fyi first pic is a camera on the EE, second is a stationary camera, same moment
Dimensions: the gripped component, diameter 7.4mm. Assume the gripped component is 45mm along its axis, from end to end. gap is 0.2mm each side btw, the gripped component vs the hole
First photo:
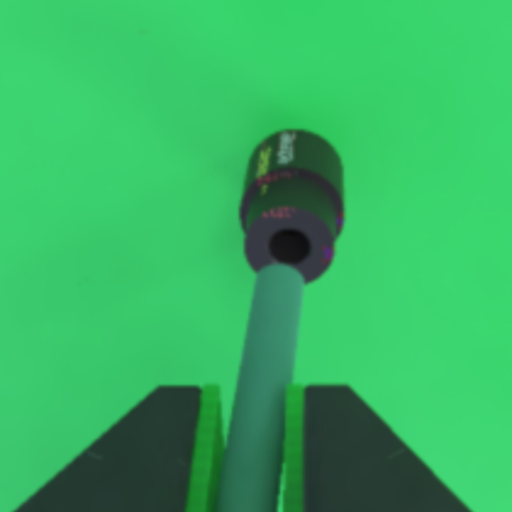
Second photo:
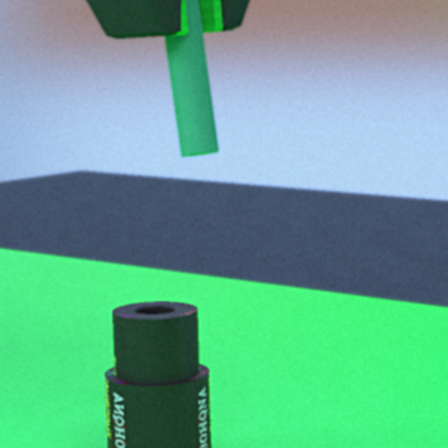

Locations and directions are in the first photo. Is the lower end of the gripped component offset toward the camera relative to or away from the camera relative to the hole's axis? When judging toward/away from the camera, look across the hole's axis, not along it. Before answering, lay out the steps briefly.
The first photo: leading end at x=279, y=282, hole at x=289, y=248
The second photo: leading end at x=200, y=154, hole at x=155, y=309
Let g be the gap along the axis, d the offset away from the first photo's camera, and s the offset to the right in the first photo
s ≈ -1.1 mm
In the first photo it looks 5.2 mm out along the axis: 0.5 g + 0.86 d + 0.01 s = 5.2
In the second photo it looks 29.4 mm out along the axis: 0.98 g + 0.15 d - 0.15 s = 29.4
Solving: g = 31.7 mm, d = -12.4 mm
So: Toward
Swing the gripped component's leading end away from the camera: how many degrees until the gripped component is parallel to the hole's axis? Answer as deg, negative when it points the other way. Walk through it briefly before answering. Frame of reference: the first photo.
Leading end at x=279, y=282
30 mm back along its center line: x=254, y=452
If it were straight, that would be at x=267, y=418
The difference has a component of 37.9 px away from the camera
At about 6.49 px/mm, that's 37.9 / 6.49 = 5.8 mm
Its back end leans asin(5.8 / 30) = 11° that way, so its leading end points toward the camera
So: 11
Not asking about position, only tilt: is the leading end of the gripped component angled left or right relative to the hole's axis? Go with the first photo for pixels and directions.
Right
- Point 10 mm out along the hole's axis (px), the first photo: x=287, y=276
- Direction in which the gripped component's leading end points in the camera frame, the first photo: [0.09, -0.57, 0.82]
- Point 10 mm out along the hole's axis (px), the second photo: x=153, y=260
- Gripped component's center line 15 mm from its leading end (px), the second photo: x=189, y=76
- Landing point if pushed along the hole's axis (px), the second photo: x=204, y=317
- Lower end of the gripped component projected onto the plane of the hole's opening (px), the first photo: x=288, y=187
